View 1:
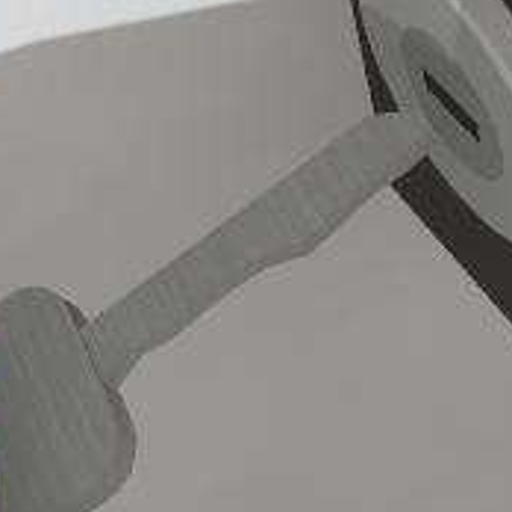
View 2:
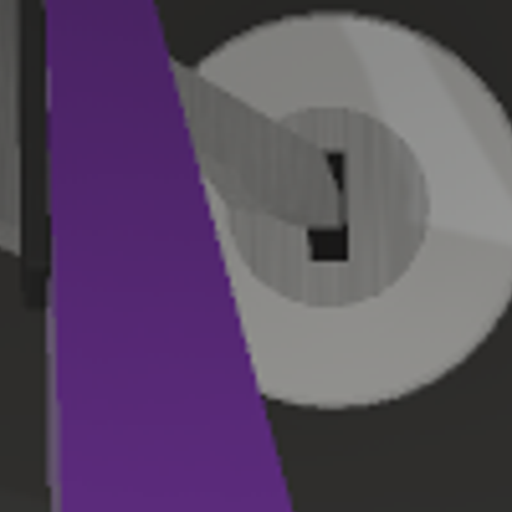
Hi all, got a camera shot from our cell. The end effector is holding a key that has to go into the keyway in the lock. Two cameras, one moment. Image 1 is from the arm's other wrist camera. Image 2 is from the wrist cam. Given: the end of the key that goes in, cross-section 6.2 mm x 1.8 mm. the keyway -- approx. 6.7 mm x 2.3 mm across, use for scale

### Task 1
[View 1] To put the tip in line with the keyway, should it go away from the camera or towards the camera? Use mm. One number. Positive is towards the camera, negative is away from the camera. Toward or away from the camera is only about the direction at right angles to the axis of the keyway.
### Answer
-0.4
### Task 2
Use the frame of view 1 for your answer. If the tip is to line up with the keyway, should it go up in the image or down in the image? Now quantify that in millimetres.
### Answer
up, 0.4 mm
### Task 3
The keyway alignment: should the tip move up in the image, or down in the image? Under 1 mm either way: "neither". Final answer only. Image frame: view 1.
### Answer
neither
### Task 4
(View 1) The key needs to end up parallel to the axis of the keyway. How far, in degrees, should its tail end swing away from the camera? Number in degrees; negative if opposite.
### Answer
-18
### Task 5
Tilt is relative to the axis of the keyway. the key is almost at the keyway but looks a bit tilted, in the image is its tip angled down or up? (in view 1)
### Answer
its tip is angled up.
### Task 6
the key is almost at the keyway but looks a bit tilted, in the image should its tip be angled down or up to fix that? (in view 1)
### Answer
its tip should be angled down.
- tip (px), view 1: (431, 124)
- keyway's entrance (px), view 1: (451, 104)
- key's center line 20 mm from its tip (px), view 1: (197, 293)
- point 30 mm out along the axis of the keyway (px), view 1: (81, 337)
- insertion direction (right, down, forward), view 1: [0.85, -0.53, -0.09]
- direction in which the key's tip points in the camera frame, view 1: [0.75, -0.53, -0.39]
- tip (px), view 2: (326, 212)
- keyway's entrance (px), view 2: (327, 206)
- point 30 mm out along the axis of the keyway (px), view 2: (265, 141)
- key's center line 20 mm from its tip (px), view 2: (179, 130)
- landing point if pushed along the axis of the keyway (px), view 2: (329, 216)
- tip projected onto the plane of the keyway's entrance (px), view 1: (455, 108)
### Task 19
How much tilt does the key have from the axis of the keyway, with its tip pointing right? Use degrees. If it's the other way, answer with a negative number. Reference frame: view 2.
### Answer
17
